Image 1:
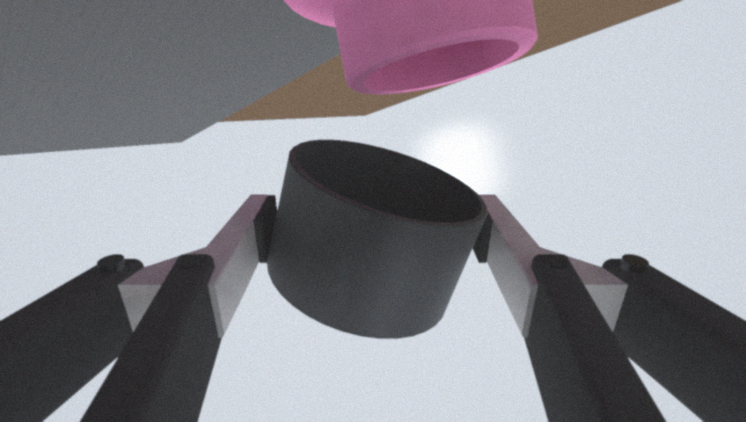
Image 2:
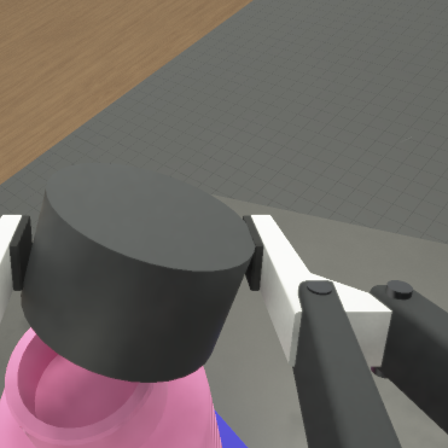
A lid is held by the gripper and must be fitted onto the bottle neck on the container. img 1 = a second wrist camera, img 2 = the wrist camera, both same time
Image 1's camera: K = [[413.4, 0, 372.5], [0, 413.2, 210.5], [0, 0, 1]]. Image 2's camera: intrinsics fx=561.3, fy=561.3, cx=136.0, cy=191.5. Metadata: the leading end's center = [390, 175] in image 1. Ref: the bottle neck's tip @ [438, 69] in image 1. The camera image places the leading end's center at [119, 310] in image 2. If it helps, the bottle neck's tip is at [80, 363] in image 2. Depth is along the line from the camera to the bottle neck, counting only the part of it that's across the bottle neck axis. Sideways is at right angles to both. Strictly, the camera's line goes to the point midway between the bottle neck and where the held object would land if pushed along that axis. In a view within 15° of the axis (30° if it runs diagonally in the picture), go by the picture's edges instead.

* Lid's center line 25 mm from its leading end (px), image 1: [363, 260]
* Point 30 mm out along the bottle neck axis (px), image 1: [460, 190]
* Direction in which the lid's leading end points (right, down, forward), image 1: [0.27, -0.88, -0.39]
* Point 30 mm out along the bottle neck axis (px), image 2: [49, 301]
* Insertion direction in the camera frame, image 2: [0.19, 0.72, 0.67]
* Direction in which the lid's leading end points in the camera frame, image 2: [-0.27, 0.88, 0.38]
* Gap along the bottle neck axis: 23.0 mm
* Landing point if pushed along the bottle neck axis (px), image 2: [136, 357]
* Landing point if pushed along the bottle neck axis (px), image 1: [372, 82]

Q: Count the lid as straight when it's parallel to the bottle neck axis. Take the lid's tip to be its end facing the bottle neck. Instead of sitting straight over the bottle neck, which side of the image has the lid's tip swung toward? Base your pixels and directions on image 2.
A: Left

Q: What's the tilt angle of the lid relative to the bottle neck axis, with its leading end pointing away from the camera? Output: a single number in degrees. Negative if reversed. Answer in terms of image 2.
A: -8.6

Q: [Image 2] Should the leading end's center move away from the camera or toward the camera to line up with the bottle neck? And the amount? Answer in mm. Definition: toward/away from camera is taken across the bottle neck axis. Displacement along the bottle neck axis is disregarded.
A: Away, 6.4 mm

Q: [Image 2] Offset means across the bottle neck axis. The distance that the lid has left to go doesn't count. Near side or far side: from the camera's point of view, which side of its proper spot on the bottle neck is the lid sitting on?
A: Near side

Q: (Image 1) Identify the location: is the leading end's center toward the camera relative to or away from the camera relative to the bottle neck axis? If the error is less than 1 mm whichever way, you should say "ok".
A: Toward
